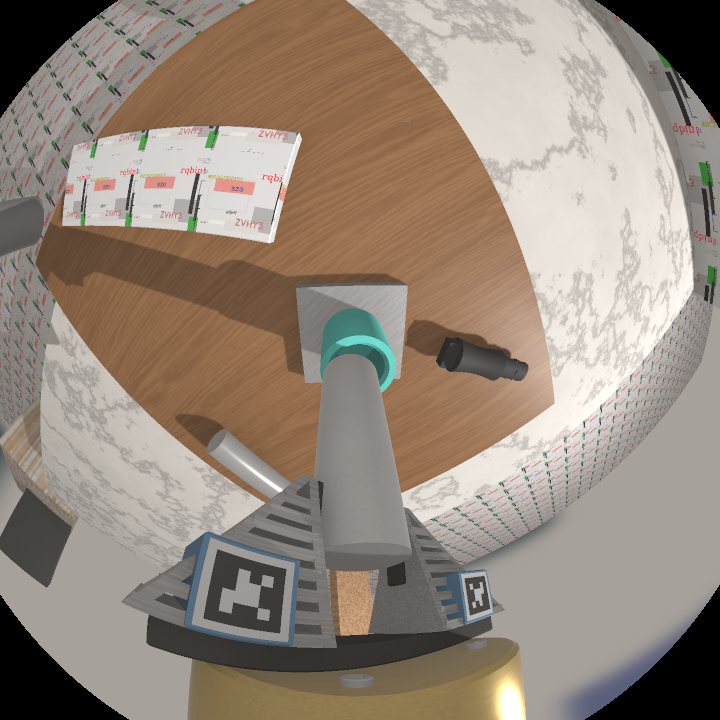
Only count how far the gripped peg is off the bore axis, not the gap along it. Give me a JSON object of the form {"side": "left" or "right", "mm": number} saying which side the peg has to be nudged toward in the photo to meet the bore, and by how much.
{"side": "right", "mm": 5}

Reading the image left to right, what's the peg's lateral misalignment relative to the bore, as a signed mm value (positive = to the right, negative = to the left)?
-5 mm

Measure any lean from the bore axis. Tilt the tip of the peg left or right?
Left

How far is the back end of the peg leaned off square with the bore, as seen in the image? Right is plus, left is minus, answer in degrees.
-2°

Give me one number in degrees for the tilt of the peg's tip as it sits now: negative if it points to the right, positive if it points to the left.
-2°

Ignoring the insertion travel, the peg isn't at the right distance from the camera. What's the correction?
Bring it closer to the camera.

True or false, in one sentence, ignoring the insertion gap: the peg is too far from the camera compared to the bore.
True, it is too far from the camera.
